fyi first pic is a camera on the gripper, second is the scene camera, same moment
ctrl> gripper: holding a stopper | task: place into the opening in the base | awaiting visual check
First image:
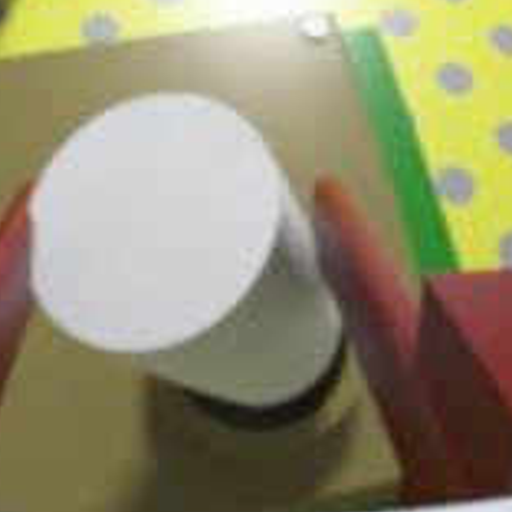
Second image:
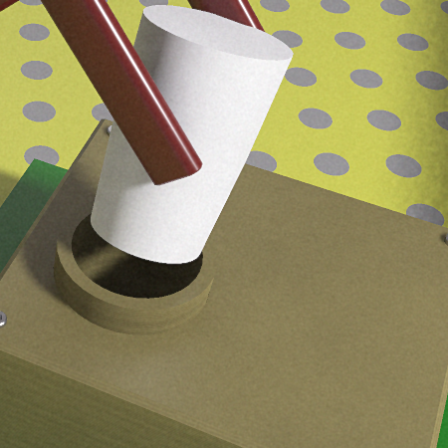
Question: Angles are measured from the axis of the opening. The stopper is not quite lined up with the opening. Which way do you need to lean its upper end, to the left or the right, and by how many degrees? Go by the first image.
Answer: To the right, 20°

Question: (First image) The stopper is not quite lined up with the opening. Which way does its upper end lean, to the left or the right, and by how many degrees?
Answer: To the left, 20°

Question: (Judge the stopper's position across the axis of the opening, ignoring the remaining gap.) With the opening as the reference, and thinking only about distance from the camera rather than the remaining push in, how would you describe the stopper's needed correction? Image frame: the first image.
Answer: Closer to the camera

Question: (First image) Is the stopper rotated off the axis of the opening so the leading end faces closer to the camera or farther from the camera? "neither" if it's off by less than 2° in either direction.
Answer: farther

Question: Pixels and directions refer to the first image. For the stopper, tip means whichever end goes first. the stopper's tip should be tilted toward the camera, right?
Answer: yes
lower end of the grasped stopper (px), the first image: [261, 325]
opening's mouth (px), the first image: [259, 342]
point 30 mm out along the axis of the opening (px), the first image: [279, 270]
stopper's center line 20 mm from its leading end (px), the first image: [216, 283]
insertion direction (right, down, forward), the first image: [-0.02, 0.53, 0.85]
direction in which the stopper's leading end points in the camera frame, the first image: [0.33, 0.48, 0.81]
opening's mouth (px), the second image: [136, 249]
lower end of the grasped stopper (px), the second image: [145, 233]
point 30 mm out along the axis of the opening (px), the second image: [161, 135]
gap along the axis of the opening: 5.2 mm
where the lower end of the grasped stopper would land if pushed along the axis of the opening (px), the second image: [141, 251]
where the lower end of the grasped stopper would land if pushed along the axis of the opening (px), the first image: [258, 335]

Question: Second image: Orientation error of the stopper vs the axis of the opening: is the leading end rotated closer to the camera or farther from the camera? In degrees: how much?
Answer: 20° closer

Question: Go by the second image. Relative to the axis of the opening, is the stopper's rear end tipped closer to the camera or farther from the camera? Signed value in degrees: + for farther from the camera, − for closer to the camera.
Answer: 20
